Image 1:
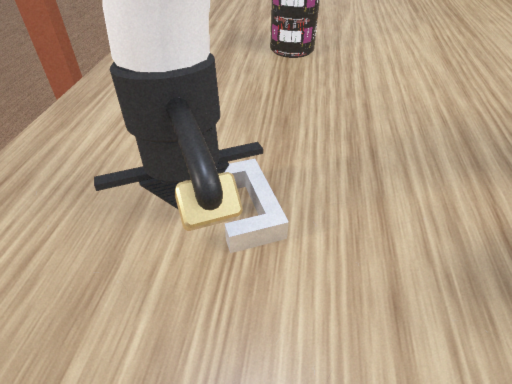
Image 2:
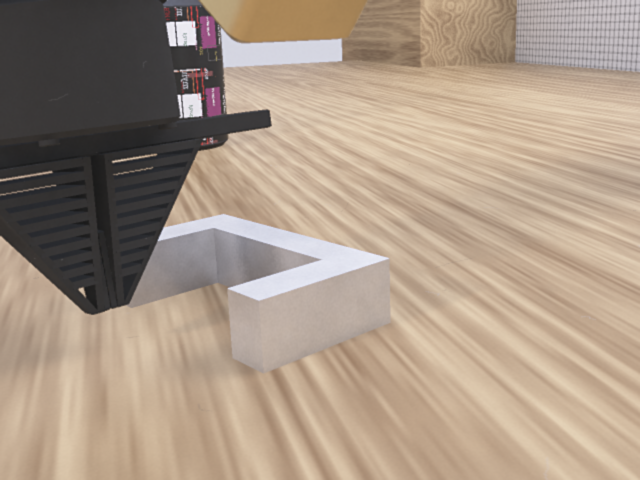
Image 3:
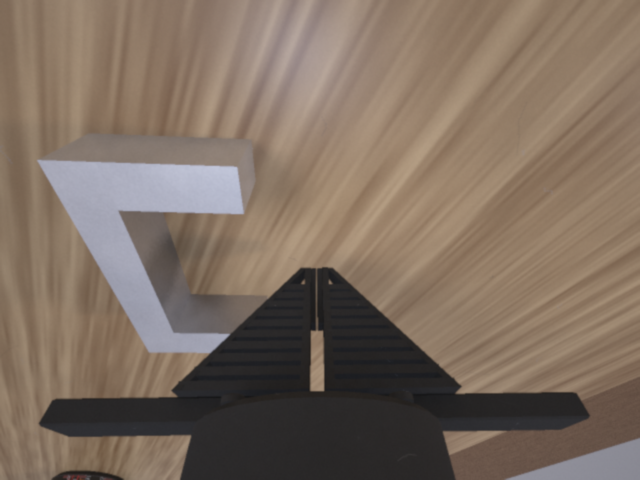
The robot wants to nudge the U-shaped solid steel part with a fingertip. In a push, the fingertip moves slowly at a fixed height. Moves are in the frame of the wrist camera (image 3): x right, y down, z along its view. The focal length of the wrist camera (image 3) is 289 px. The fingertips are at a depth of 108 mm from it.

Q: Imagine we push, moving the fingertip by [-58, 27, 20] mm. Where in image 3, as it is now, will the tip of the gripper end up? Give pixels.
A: [187, 327]

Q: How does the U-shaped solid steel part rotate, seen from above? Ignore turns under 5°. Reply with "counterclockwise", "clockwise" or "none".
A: clockwise
